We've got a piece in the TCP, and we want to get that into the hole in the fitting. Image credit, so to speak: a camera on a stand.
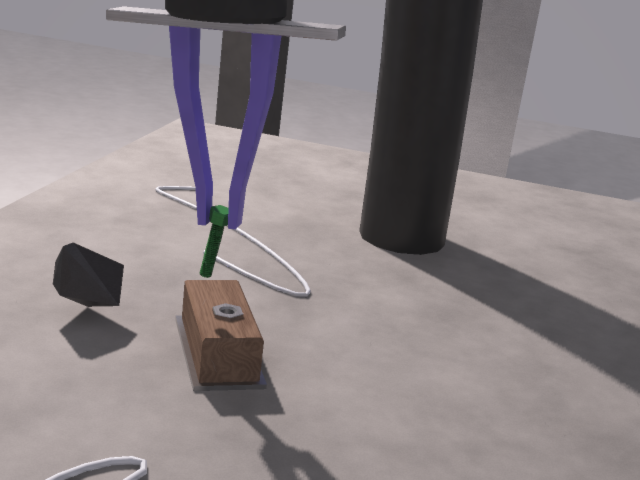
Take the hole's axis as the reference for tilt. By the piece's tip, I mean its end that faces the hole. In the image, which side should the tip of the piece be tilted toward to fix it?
Right

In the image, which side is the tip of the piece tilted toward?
Left

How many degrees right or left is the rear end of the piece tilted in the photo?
9° right.

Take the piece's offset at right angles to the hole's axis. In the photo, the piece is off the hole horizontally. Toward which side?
The left side

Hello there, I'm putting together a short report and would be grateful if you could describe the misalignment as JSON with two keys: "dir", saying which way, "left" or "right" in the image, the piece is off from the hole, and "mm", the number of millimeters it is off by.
{"dir": "left", "mm": 16}

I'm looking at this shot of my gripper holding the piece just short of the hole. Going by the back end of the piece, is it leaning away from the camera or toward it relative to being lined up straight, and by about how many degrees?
Toward the camera, 5°
